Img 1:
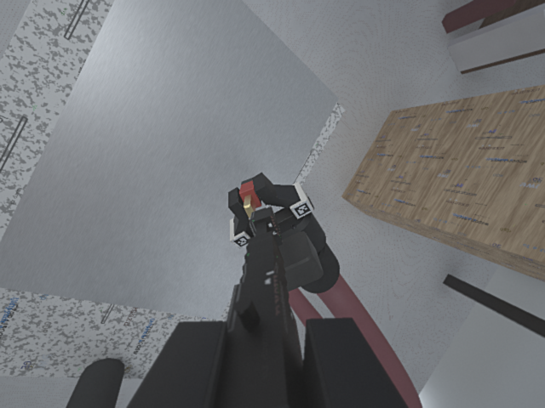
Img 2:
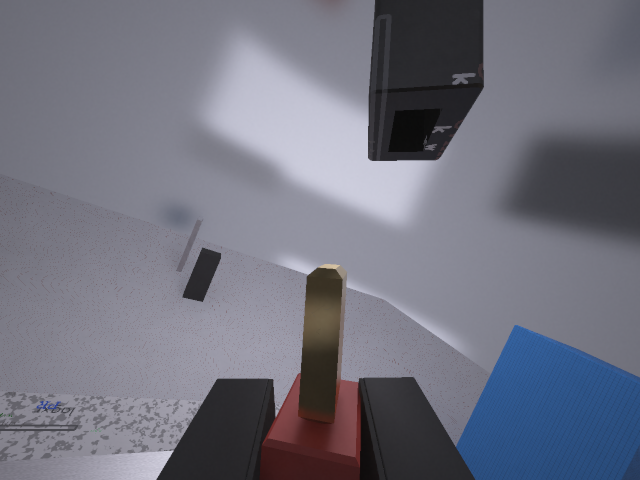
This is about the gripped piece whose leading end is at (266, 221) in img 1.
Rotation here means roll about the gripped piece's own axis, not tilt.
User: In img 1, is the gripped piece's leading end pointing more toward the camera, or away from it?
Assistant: Away
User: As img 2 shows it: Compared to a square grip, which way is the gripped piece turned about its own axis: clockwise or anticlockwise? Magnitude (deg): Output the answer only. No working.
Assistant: 19° clockwise
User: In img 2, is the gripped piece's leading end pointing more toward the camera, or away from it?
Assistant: Toward
